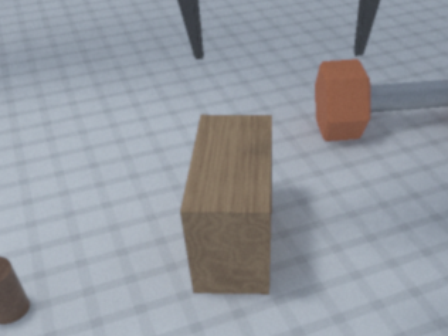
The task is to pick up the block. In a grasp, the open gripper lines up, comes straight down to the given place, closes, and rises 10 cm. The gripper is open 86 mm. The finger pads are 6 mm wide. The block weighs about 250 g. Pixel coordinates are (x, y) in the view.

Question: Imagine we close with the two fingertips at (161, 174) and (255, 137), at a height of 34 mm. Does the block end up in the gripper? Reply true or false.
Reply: false
